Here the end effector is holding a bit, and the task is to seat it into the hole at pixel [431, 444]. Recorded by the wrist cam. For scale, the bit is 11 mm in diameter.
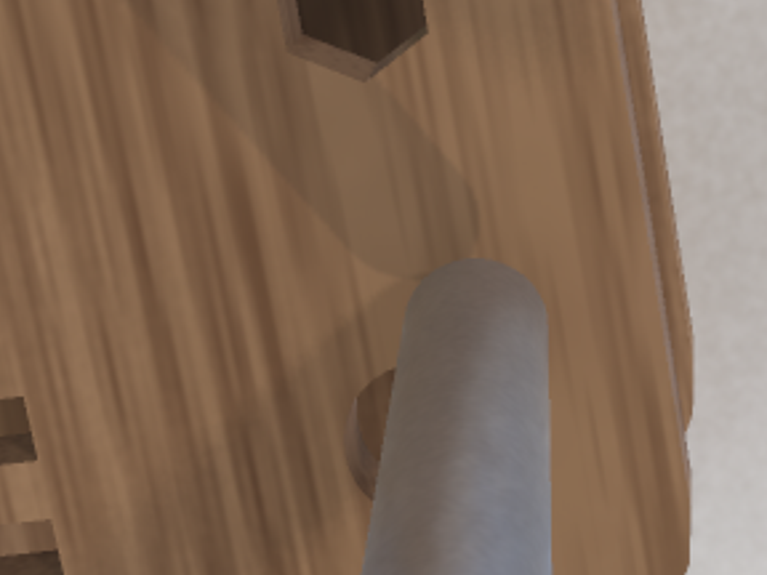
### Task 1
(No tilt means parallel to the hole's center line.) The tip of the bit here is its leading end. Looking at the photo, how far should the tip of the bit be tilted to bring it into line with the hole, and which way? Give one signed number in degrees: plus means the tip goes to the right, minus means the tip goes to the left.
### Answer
5°

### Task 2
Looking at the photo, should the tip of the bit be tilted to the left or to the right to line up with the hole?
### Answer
To the right.

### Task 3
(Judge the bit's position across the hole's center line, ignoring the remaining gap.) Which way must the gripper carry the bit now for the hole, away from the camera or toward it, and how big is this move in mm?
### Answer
Away from the camera, 13.6 mm.

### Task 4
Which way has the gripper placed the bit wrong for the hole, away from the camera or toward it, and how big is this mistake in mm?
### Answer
Toward the camera, 13.6 mm.

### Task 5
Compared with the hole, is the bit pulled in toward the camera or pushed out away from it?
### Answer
Pulled in
